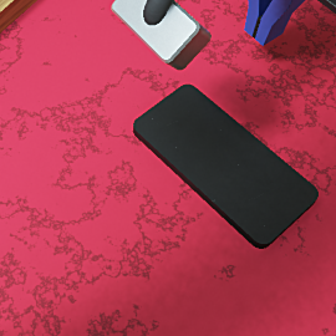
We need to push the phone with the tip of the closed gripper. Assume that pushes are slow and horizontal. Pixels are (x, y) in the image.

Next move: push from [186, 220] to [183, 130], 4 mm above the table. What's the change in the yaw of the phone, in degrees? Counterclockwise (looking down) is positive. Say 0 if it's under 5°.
-23
